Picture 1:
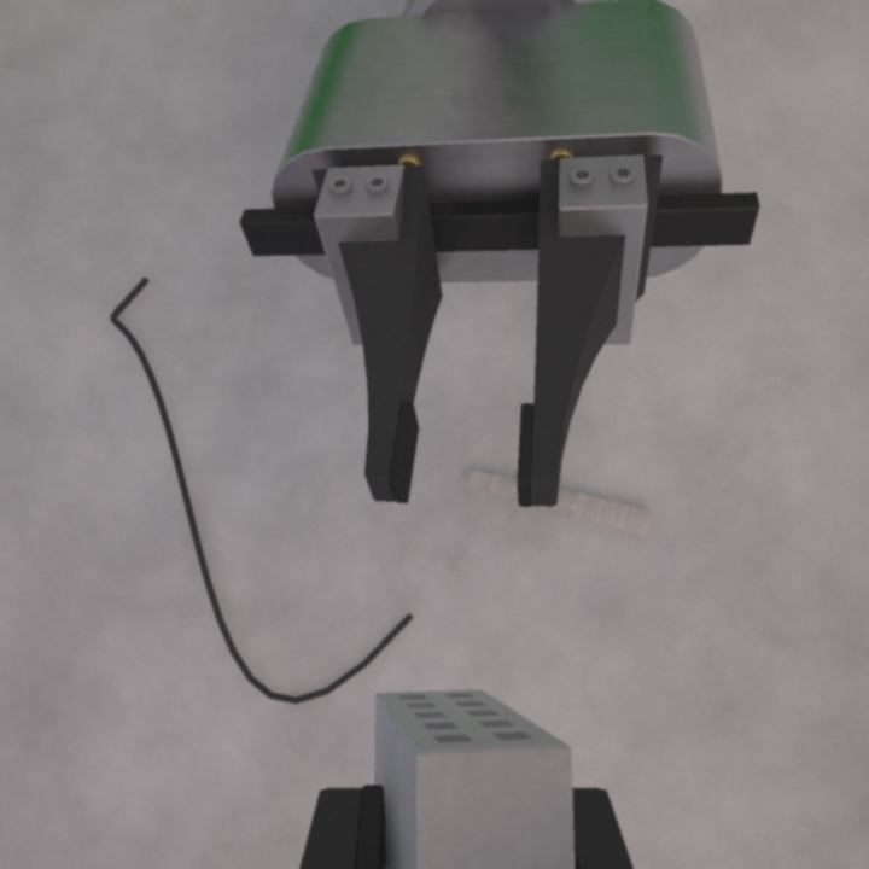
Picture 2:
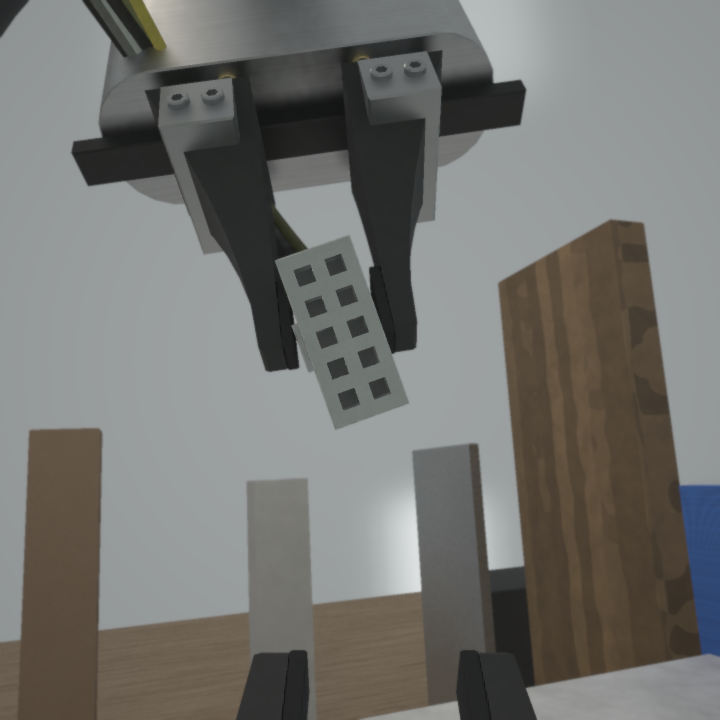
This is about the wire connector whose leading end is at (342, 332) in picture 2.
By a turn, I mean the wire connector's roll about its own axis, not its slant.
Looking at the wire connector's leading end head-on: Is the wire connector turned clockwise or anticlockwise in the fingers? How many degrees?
anticlockwise, 11°
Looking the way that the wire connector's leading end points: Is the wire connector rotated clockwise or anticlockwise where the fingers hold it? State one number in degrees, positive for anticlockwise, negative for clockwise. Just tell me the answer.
-11
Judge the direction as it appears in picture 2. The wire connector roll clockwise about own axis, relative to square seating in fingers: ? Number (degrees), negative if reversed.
-11
